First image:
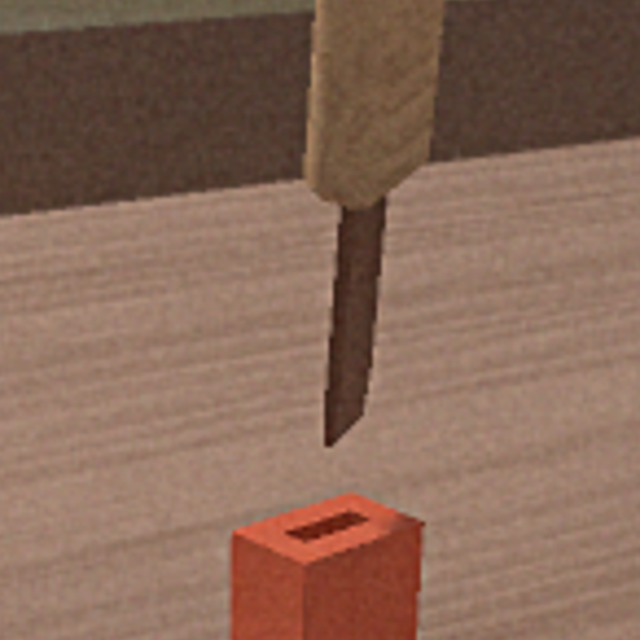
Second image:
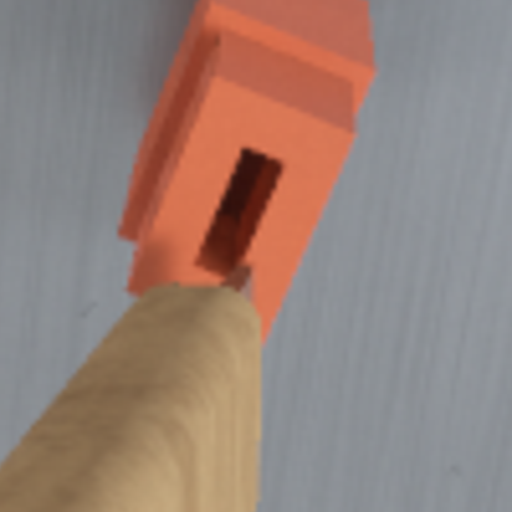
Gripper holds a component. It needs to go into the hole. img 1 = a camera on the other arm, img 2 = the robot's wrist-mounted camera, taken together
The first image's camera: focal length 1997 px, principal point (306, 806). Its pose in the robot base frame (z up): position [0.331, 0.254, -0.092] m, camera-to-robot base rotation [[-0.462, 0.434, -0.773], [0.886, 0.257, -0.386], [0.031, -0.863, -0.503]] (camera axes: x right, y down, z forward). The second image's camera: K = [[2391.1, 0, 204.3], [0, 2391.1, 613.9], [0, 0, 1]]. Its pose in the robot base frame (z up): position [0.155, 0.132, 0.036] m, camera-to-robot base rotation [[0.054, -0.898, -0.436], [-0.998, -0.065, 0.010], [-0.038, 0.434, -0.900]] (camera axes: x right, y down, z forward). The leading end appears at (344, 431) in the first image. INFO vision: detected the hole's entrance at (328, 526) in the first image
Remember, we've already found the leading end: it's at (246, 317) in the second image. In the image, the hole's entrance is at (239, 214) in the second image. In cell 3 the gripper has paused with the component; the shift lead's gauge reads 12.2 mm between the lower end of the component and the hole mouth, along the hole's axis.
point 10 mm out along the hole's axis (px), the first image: (331, 461)
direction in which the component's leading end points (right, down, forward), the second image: [0.13, -0.32, 0.94]
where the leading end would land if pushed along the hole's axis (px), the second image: (248, 279)
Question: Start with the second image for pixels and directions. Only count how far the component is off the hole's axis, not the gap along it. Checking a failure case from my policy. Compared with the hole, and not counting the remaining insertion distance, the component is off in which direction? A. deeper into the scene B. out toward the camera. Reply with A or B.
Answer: A
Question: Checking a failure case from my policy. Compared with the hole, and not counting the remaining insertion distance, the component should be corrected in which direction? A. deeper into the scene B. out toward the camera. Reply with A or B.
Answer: B
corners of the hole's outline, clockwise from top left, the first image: (283, 532), (350, 510), (372, 519), (305, 542)
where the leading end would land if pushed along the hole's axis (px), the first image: (340, 509)
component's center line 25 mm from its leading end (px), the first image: (358, 270)
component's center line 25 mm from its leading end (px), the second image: (214, 373)
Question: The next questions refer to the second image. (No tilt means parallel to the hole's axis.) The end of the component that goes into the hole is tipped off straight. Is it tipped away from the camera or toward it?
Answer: away
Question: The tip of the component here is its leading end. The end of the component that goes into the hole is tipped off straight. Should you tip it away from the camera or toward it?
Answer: toward
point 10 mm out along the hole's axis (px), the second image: (236, 243)
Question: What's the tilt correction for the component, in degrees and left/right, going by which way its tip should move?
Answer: 6° left
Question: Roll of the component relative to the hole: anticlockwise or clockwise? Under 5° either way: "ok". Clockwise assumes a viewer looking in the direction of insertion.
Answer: anticlockwise
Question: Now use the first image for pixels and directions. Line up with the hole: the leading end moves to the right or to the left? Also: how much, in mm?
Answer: 1.7 mm left
